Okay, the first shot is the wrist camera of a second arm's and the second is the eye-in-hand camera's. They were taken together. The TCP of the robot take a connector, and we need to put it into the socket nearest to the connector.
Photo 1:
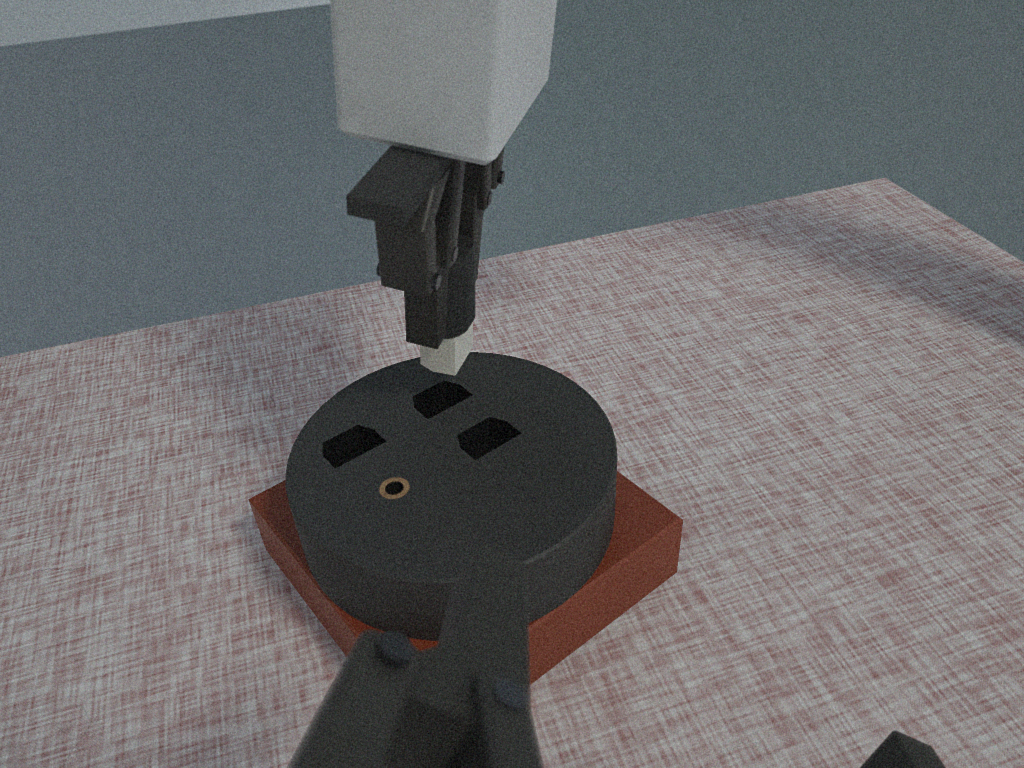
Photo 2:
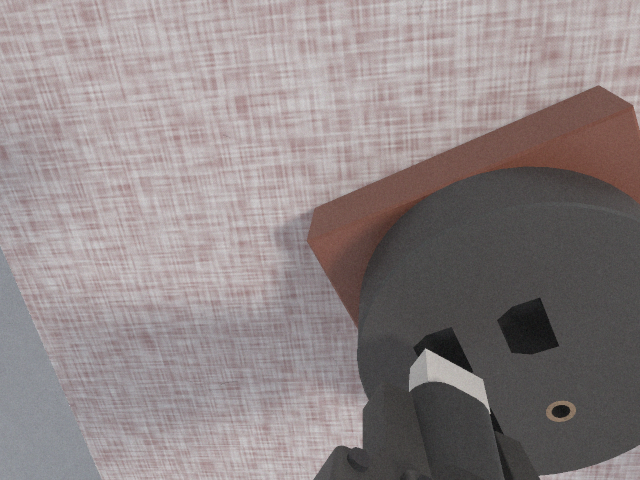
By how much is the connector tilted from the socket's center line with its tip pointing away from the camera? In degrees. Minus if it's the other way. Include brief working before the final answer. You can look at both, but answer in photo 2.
If it were straight, the connector would be seen about 43° from end-on
It's seen about 38° from end-on
Its rear end leans 43 - 38 = 5° towards the camera, so its tip points away from the camera
Answer: 5

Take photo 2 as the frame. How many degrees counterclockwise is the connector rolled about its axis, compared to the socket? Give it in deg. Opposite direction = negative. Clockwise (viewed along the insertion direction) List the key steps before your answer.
Across its tip, its midline runs from (412, 364) to (469, 394)
Matched to the socket, that would run from (428, 353) to (453, 404)
So it's rolled about 35° counterclockwise
Answer: 35

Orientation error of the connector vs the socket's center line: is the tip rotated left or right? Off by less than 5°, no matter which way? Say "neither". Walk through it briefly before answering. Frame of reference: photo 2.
Tip at (441, 379)
30 mm back along its center line: (449, 455)
If it were straight, that would be at (453, 463)
The difference has a component of 2.8 px left
At about 4.1 px/mm, that's 2.8 / 4.1 = 0.7 mm
Its rear end leans asin(0.7 / 30) = 1° that way, so its tip points right
Answer: neither

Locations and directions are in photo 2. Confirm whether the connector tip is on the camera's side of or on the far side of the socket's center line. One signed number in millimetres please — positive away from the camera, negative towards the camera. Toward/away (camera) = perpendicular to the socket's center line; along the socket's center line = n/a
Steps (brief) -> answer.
Photo 2: tip at (441, 379), socket at (441, 356)
Photo 1: tip at (446, 357), socket at (439, 397)
Let g be the gap along the axis, d the offset away from photo 2's camera, and s the offset to the right in photo 2
s ≈ -1.3 mm
In photo 2 it looks 6.5 mm out along the axis: 0.65 g + 0.76 d = 6.5
In photo 1 it looks 13.7 mm out along the axis: 0.78 g - 0.17 d - 0.6 s = 13.7
Solving: g = 15.5 mm, d = -4.7 mm
Answer: -4.7

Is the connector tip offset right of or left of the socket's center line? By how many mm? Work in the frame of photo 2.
left, 1.3 mm
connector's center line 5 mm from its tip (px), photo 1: (445, 345)
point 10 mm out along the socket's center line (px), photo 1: (436, 376)
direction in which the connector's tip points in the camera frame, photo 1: [-0.03, 0.82, 0.58]
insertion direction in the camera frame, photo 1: [0.05, 0.78, 0.62]
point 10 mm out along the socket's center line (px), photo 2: (445, 377)
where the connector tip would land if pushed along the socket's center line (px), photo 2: (436, 345)
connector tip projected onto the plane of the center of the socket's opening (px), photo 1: (450, 391)
